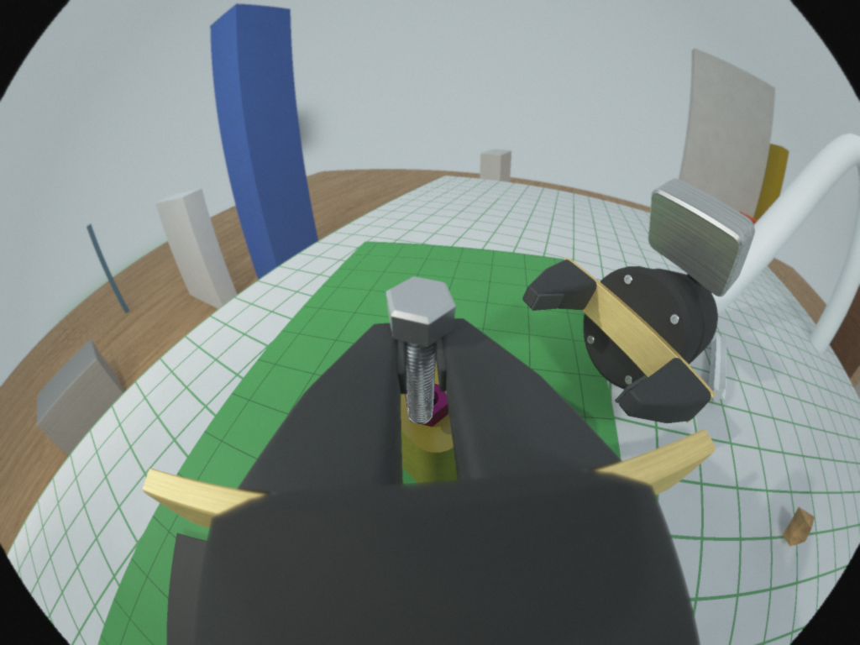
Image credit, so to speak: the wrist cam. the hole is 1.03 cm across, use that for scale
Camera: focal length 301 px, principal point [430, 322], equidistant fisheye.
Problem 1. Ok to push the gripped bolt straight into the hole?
No. Tilt the gripped bolt's top 2 degrees to the left and 7 degrees away from the viewer, pivoting on its tip. Shift the gripped bolt 3 mm to the right and 9 mm away from the viewer. Then push it straight in.
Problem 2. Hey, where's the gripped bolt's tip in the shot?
[420, 414]
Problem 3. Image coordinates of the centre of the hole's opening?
[426, 397]
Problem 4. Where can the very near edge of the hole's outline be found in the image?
[427, 407]
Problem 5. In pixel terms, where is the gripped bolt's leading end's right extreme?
[432, 413]
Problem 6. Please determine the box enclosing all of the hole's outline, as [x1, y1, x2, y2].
[414, 388, 438, 407]
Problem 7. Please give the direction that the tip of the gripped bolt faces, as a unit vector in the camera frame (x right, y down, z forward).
[-0.02, 0.70, 0.71]
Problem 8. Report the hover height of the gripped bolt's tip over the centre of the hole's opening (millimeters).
1
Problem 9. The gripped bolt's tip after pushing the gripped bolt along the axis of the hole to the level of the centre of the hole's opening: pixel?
[420, 415]
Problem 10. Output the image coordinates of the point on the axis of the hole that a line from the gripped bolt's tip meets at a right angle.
[426, 396]
